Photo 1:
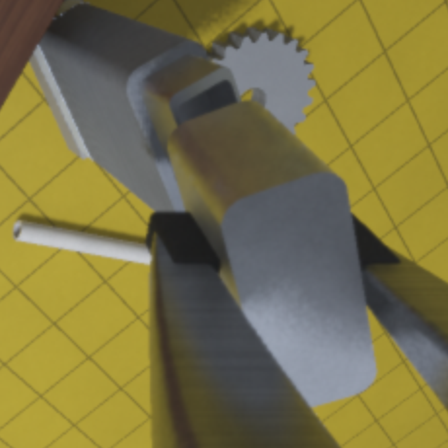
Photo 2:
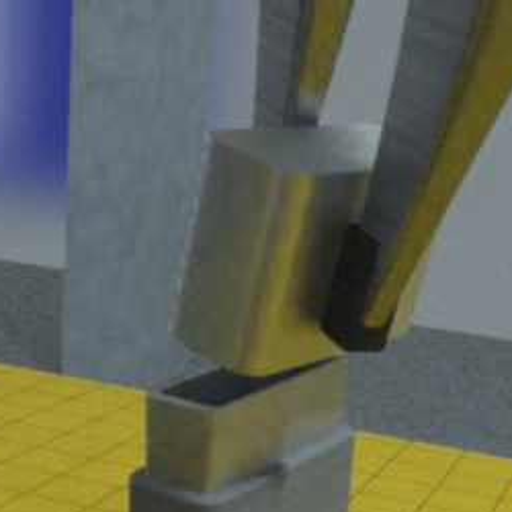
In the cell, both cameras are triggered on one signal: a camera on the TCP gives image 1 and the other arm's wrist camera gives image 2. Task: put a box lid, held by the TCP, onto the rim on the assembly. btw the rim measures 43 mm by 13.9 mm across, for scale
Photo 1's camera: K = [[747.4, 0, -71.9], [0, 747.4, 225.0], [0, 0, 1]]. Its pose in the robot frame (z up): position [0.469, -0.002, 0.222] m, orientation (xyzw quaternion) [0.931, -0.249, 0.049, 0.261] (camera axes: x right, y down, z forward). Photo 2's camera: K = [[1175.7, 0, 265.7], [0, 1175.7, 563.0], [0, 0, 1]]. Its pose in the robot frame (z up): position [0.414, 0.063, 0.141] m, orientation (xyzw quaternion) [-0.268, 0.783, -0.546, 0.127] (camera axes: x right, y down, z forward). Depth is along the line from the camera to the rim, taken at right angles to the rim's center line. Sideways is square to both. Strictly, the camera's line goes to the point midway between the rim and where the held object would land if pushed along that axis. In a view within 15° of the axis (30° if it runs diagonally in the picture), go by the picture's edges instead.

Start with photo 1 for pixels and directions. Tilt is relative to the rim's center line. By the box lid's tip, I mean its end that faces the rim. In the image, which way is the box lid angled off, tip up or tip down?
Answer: Tip up
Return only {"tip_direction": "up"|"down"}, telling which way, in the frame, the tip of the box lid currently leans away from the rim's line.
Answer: {"tip_direction": "up"}
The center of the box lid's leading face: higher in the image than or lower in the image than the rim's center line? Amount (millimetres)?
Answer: 6.7 mm lower
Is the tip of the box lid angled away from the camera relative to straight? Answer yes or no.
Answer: yes
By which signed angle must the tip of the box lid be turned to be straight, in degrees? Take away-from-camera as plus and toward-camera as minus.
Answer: -6°
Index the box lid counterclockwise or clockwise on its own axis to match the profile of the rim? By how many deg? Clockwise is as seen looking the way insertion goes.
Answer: 5° counterclockwise
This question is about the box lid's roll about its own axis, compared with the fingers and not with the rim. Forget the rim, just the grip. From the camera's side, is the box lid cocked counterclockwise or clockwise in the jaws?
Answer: counterclockwise
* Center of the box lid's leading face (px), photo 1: (237, 214)
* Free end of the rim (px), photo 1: (229, 169)
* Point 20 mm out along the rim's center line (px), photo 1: (288, 205)
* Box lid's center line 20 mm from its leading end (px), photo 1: (277, 268)
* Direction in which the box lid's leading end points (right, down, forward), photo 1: [0.00, -0.50, 0.87]
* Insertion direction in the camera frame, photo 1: [-0.18, -0.40, 0.90]
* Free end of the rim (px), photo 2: (252, 373)
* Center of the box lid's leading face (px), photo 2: (295, 331)
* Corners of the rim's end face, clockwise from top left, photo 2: (140, 394), (286, 340), (351, 355), (211, 413)
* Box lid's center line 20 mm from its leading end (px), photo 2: (325, 216)
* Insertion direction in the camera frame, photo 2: [-0.05, 0.90, 0.44]
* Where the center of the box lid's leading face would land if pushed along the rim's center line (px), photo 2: (293, 371)
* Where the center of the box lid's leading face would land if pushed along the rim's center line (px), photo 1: (219, 201)
